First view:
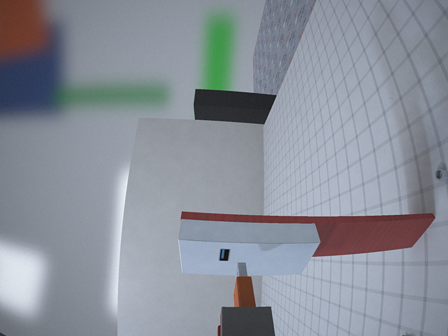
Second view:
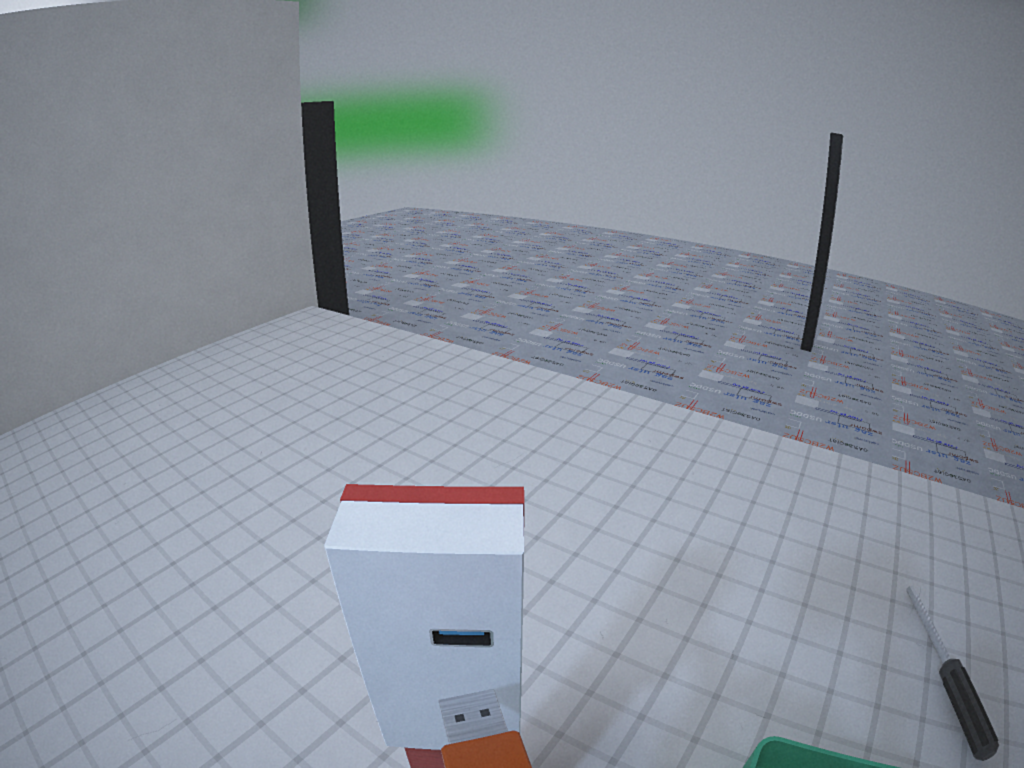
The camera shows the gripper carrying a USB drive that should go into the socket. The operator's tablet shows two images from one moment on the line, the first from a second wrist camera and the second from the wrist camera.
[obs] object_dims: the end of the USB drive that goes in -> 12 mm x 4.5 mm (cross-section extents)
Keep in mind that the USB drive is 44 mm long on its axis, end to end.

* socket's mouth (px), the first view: (224, 255)
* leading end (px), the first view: (240, 269)
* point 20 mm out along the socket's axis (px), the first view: (224, 286)
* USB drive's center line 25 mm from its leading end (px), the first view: (244, 305)
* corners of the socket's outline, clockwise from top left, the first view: (220, 249), (229, 249), (227, 260), (219, 260)
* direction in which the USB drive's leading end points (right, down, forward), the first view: [-0.03, -0.37, 0.93]
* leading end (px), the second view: (466, 699)
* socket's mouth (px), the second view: (461, 638)
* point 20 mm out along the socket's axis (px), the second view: (455, 716)
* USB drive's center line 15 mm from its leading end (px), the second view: (484, 758)
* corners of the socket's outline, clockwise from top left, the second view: (431, 630), (490, 631), (491, 645), (433, 644)
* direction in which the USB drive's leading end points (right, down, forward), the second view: [-0.28, -0.43, 0.86]
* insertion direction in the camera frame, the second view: [0.00, -0.44, 0.90]
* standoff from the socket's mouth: 10 mm
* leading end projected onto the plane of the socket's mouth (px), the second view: (469, 661)
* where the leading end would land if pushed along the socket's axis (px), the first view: (239, 254)
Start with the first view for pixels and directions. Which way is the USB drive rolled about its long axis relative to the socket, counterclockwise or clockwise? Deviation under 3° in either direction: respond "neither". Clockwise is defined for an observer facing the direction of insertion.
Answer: neither
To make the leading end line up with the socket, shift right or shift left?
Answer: left
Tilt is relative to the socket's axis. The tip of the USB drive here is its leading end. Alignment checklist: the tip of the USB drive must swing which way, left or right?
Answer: right
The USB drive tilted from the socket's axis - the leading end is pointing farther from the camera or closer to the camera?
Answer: farther
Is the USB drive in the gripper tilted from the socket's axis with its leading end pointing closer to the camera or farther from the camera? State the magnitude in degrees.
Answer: farther, 16°
